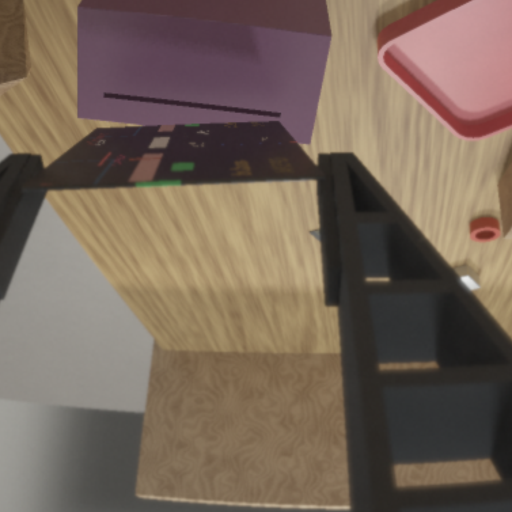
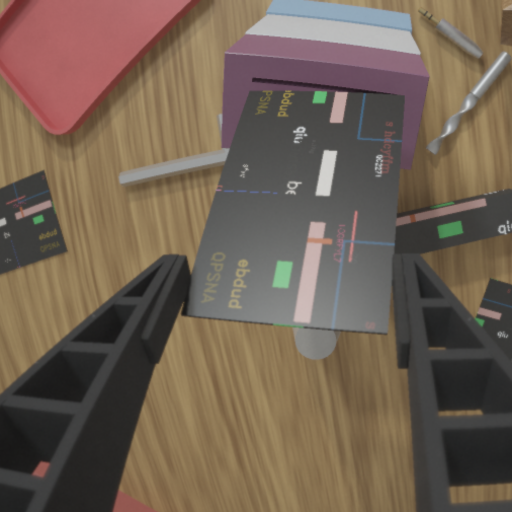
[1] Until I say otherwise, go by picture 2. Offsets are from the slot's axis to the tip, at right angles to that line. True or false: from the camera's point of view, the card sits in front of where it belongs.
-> True
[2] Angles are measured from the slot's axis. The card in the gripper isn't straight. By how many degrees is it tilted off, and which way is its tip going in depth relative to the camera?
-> 25°, tip toward the camera
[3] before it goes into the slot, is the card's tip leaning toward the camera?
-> yes
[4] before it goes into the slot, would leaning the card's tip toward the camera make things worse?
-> yes
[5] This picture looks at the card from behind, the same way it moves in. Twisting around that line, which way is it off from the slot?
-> Counterclockwise.
